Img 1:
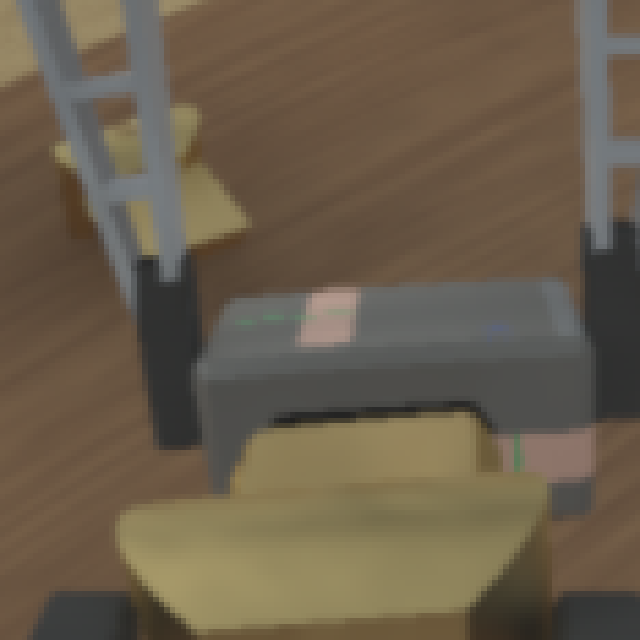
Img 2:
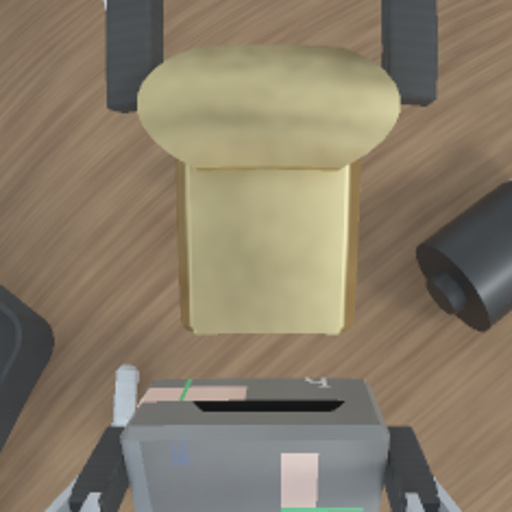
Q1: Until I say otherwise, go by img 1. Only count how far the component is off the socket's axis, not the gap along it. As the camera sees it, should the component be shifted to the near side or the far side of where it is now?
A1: the far side
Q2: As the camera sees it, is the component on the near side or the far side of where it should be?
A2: the near side
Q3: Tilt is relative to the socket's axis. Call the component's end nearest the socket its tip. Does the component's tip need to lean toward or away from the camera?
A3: It needs to lean away from the camera.
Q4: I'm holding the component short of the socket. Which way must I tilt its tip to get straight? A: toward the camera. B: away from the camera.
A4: B
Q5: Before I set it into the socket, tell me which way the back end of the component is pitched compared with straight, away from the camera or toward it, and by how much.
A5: Away from the camera by 3°
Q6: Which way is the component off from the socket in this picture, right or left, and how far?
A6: Left, 1.2 mm
